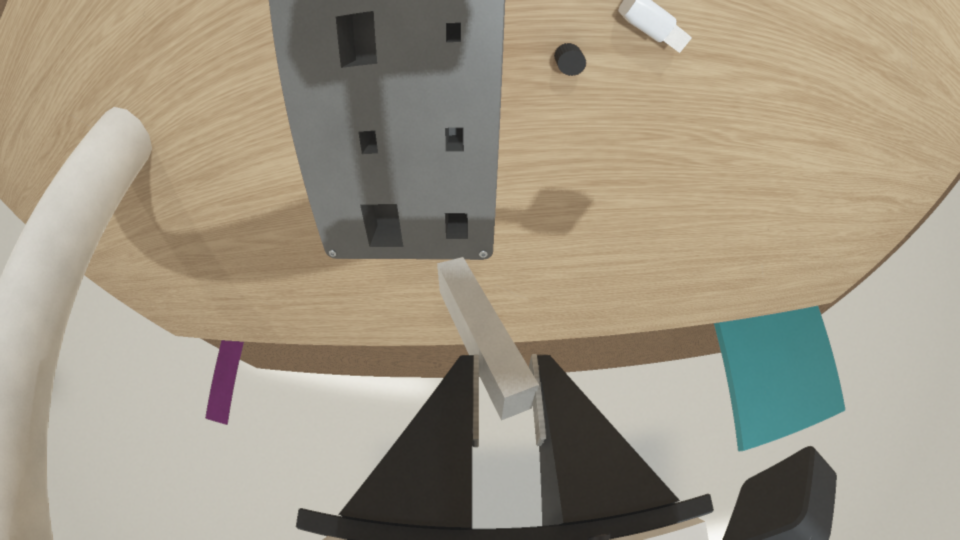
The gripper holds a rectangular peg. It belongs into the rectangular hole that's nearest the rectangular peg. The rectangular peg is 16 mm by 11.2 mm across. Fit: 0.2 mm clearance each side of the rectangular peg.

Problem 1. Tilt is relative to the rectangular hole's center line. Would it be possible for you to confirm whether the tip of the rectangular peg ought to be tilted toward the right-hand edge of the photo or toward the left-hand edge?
It ought to be tilted toward the right-hand edge.
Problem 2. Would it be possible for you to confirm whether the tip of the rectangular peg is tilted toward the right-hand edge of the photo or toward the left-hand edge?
It is tilted toward the left-hand edge.
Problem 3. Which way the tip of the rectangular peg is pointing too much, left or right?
It points too much to the left.
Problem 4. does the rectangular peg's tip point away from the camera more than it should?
yes
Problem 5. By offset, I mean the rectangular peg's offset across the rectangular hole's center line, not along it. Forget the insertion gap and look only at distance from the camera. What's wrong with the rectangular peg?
Too close to the camera.
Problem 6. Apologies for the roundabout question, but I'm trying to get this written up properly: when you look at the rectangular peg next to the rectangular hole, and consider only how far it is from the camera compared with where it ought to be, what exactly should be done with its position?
Move it farther from the camera
